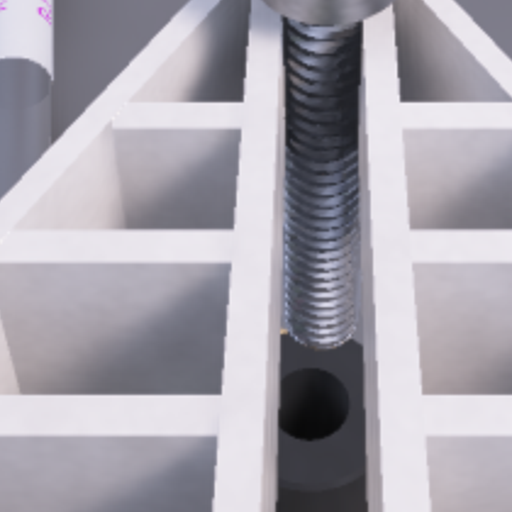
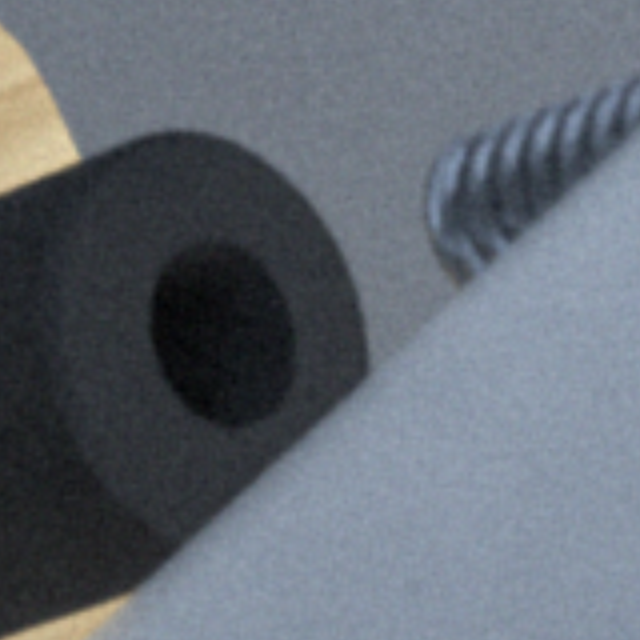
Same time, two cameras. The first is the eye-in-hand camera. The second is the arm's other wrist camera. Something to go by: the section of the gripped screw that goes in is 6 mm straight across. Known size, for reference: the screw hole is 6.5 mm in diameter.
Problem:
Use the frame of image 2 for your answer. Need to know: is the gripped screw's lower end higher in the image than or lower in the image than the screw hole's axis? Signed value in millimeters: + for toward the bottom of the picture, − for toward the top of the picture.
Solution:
-0.4

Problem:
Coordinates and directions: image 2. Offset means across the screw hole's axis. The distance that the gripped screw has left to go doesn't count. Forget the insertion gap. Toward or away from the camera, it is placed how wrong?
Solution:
Too far away from the camera

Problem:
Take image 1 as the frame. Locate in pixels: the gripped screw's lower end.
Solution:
(321, 317)

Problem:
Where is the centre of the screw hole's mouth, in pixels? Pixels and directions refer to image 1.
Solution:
(310, 403)

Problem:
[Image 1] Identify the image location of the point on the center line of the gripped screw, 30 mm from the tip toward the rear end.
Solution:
(326, 59)

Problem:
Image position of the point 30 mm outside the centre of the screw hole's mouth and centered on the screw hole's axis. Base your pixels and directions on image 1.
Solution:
(309, 166)

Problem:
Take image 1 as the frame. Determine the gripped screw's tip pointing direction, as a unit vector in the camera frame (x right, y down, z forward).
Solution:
[-0.01, 0.74, 0.68]

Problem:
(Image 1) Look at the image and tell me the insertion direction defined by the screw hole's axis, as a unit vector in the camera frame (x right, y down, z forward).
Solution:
[0.00, 0.76, 0.65]

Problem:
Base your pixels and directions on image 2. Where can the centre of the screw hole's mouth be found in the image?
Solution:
(225, 332)

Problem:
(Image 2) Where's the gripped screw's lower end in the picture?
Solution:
(480, 222)

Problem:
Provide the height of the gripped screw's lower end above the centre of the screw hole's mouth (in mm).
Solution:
9.7 mm

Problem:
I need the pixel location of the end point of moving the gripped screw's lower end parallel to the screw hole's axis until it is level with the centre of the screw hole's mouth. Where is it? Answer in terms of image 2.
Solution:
(258, 307)

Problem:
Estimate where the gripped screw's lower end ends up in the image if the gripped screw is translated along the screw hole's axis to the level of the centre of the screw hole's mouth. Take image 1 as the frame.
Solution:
(321, 384)

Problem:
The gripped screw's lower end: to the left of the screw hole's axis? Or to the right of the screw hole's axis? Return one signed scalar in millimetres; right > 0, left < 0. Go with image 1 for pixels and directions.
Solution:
0.9
